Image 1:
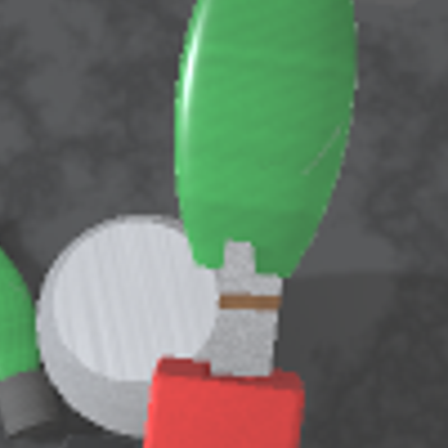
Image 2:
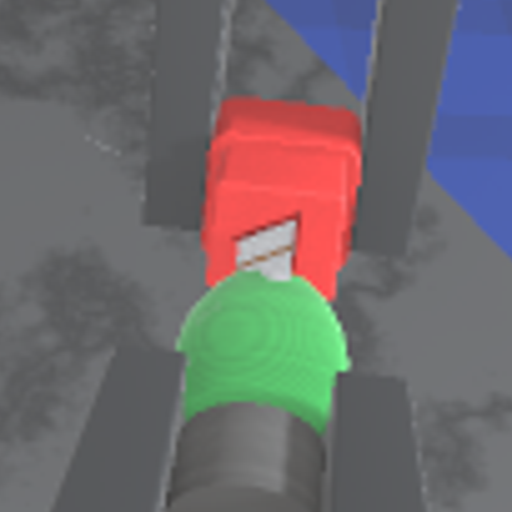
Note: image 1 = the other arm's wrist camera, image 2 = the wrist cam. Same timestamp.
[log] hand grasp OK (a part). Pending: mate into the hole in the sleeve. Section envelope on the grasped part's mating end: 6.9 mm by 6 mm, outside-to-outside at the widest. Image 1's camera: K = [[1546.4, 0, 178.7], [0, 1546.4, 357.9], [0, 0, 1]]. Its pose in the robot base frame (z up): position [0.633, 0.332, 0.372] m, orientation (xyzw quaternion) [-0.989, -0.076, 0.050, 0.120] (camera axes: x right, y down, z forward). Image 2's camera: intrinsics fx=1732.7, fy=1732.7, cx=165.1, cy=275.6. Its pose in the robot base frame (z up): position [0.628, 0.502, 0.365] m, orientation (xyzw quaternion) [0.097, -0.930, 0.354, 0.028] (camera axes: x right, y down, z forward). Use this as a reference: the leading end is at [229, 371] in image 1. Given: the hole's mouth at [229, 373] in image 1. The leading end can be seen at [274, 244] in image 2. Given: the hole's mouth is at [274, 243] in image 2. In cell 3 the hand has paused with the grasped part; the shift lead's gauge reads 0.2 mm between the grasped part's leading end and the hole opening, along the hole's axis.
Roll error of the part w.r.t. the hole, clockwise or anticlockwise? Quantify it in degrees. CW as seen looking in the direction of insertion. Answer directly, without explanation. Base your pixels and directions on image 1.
0°
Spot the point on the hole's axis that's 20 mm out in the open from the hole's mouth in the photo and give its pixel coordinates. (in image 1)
[255, 172]
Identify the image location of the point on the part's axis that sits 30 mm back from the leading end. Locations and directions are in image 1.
[268, 67]
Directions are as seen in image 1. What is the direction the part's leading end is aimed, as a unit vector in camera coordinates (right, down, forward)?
[-0.12, 0.98, 0.14]
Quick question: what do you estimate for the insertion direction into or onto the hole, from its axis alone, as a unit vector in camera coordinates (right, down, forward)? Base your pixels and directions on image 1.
[-0.12, 0.98, 0.14]
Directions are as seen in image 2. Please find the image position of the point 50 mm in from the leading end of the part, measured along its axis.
[246, 486]
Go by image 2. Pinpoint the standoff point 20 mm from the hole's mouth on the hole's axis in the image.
[265, 325]
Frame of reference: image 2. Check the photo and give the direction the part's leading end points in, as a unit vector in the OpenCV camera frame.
[0.11, -0.44, 0.89]
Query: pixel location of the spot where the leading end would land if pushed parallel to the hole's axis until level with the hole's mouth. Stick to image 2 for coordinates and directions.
[274, 243]
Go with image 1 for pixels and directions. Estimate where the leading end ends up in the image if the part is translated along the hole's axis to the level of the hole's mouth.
[229, 373]
